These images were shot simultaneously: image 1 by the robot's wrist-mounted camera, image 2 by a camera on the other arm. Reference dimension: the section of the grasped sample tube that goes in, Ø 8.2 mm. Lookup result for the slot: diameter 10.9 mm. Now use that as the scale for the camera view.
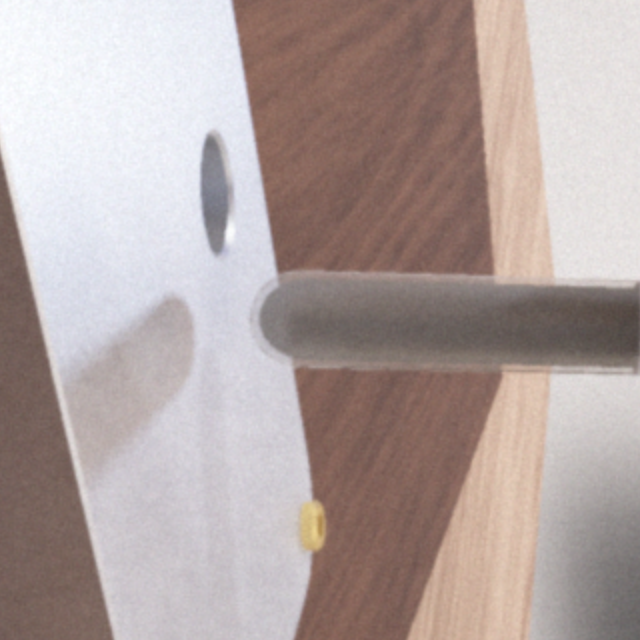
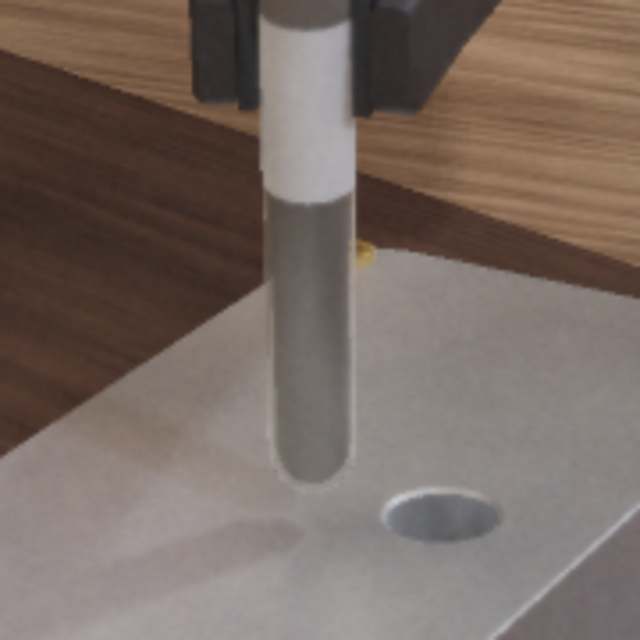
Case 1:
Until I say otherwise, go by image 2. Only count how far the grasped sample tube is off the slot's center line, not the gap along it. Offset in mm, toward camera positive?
0.8 mm
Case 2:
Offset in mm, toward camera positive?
0.8 mm
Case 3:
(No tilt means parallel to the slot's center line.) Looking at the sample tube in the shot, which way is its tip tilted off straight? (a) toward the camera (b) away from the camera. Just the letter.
b
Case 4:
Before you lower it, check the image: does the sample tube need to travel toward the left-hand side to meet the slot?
No
